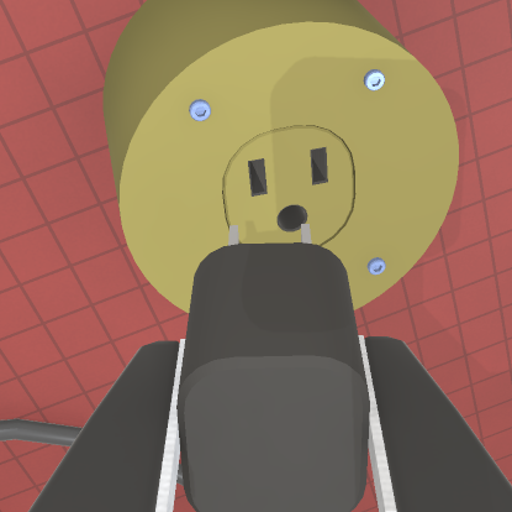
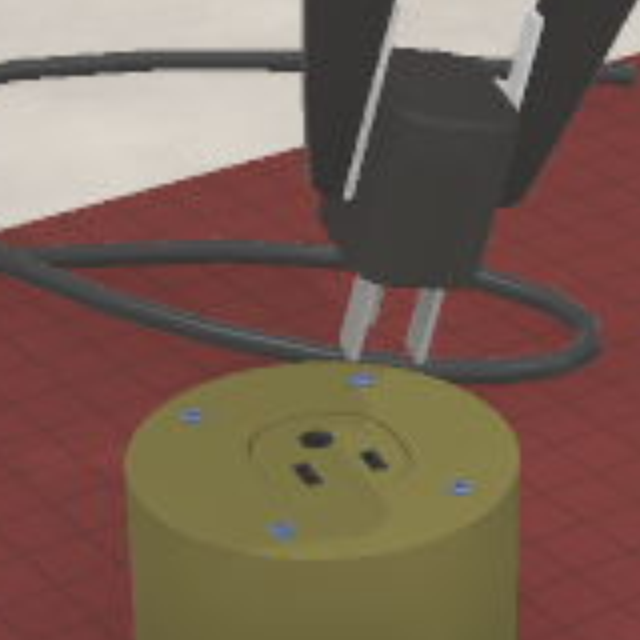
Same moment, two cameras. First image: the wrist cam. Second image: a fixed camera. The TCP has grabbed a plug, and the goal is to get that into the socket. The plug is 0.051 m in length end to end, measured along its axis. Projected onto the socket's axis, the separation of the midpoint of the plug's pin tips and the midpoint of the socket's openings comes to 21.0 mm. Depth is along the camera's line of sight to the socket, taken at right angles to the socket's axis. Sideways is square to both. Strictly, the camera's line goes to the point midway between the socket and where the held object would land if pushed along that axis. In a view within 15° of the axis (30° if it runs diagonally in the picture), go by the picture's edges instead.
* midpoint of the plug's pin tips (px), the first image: (270, 264)
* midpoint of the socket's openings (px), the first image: (290, 194)
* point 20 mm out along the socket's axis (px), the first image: (316, 246)
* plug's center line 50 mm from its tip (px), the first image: (274, 446)
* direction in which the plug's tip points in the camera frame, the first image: [-0.01, -0.48, 0.88]
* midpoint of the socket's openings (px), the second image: (328, 453)
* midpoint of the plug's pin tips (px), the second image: (372, 338)
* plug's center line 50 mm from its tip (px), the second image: (439, 89)
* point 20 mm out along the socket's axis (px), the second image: (327, 356)
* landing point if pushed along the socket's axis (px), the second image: (372, 440)
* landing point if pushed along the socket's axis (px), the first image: (247, 207)
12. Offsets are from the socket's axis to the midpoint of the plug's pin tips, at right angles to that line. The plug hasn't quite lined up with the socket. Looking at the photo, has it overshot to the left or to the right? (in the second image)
It has overshot to the right.
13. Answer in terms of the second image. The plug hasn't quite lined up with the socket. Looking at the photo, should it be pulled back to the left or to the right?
It should be pulled back to the left.
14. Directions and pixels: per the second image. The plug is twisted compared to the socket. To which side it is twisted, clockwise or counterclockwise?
Clockwise
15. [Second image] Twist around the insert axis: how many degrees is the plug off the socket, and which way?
4°, clockwise
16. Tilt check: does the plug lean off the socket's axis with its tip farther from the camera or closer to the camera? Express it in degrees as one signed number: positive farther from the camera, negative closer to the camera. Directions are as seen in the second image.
+2
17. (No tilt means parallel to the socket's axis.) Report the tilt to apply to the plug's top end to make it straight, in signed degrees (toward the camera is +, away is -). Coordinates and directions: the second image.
-2°
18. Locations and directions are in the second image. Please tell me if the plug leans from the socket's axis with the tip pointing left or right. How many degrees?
left, 14°
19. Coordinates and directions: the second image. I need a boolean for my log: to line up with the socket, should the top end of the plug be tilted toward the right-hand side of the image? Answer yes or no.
no
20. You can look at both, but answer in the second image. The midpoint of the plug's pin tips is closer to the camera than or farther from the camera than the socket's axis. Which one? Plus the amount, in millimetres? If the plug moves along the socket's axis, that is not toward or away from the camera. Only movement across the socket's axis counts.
farther, 4.6 mm
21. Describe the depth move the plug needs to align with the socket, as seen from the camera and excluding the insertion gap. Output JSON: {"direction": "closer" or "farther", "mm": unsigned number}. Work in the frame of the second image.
{"direction": "closer", "mm": 4.6}
